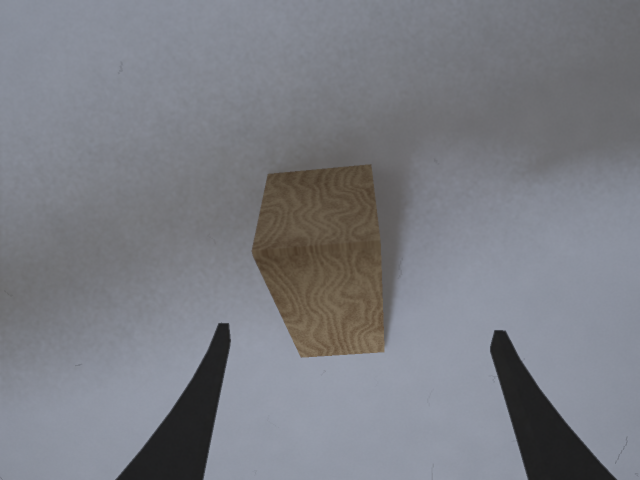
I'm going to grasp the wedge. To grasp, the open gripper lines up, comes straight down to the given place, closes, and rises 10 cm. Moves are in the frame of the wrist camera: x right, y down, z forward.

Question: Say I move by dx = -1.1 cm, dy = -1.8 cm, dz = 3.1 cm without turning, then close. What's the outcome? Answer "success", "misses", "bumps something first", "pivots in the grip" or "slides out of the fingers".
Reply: success

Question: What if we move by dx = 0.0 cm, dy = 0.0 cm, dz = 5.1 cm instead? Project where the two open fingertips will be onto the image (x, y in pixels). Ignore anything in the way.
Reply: (253, 308) and (447, 313)

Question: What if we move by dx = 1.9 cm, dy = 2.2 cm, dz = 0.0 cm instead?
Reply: (301, 416) and (563, 423)

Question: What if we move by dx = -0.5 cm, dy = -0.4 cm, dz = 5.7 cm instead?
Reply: (242, 295) and (430, 300)

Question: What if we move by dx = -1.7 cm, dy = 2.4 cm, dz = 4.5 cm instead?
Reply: (202, 379) and (401, 385)

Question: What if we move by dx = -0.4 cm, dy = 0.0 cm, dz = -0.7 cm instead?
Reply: (208, 336) and (483, 343)

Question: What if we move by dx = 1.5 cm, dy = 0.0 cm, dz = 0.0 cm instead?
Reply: (288, 331) and (550, 338)

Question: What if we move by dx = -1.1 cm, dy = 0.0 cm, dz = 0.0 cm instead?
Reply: (186, 331) and (448, 338)

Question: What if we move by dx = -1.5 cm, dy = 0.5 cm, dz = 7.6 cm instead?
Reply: (223, 313) and (395, 318)
